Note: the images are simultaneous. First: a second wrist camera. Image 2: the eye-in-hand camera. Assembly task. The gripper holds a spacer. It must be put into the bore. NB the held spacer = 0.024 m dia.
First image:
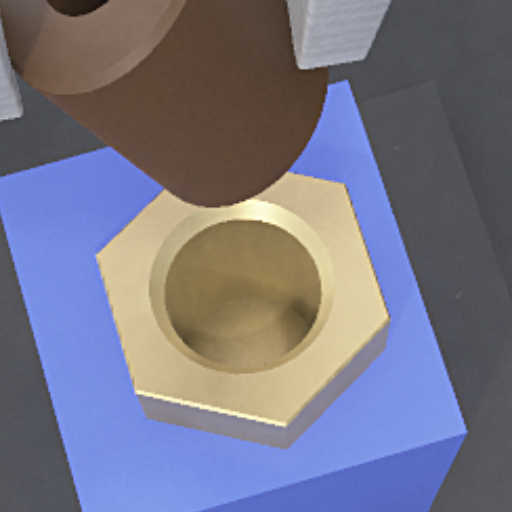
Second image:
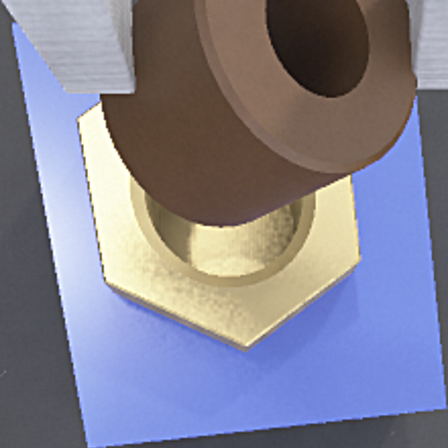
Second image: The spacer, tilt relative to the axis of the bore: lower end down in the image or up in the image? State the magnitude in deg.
Down, 2°
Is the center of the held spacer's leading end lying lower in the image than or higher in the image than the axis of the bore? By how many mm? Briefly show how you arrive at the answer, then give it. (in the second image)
Lower end at (204, 115), bore at (224, 191)
Gap along the axis ≈ 38.8 mm
Pushed straight in, it lands at (214, 199)
Its miss has a component of 8.5 px down in the image
Scale that way ≈ 6.9 px/mm
Offset = 8.5 / 6.9 = 1.2 mm
Answer: Lower, 1.2 mm
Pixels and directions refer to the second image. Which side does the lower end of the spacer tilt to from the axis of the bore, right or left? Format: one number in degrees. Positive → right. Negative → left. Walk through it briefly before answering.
Lower end at (204, 115)
20 mm back along its center line: (291, 51)
If it were straight, that would be at (196, 43)
The difference has a component of 95.8 px right
At about 10.75 px/mm, that's 95.8 / 10.75 = 8.9 mm
Its top leans asin(8.9 / 20) = 26° that way, so its lower end points left
Answer: -26
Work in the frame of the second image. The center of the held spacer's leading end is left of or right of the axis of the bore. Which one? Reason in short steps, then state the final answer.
Lower end at (204, 115), bore at (224, 191)
Gap along the axis ≈ 38.8 mm
Pushed straight in, it lands at (214, 199)
Its miss has a component of 9.9 px left
Scale that way ≈ 6.59 px/mm
Offset = 9.9 / 6.59 = 1.5 mm
Answer: Left
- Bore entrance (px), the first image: (242, 285)
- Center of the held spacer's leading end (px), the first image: (231, 99)
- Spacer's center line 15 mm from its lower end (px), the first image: (154, 20)
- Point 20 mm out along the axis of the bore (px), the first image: (232, 209)
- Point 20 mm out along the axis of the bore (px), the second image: (221, 153)
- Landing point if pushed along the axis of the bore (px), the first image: (250, 276)
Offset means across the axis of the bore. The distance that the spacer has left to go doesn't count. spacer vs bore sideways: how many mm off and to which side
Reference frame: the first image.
1.4 mm, right
